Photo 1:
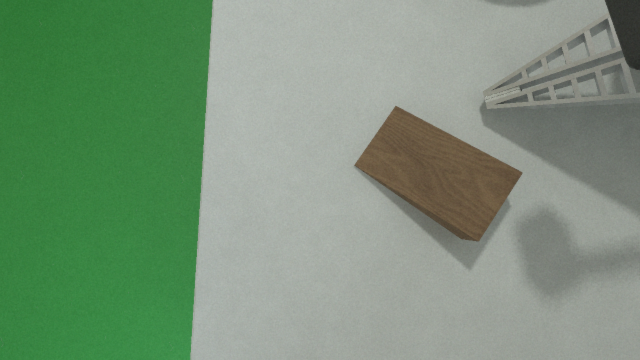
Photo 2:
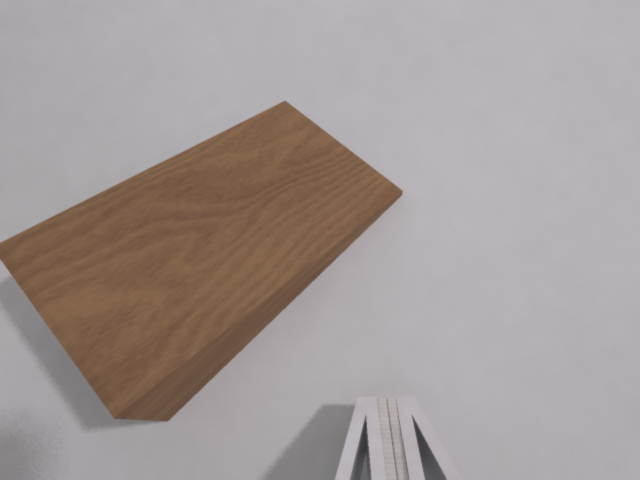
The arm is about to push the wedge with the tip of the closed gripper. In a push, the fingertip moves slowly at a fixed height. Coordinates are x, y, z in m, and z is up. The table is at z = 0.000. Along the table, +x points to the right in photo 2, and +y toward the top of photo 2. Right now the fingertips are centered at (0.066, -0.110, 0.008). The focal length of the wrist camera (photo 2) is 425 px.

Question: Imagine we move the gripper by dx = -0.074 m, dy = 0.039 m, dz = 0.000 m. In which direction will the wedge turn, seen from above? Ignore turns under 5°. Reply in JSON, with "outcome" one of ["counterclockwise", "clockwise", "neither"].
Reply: {"outcome": "clockwise"}

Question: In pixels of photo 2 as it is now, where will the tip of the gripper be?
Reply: (129, 276)

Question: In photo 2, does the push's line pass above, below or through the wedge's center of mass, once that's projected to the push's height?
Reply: Below it

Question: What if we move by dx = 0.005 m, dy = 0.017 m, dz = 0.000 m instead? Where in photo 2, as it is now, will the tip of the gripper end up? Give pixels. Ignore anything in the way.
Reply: (401, 346)

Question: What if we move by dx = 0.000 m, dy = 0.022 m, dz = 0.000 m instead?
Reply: (380, 329)
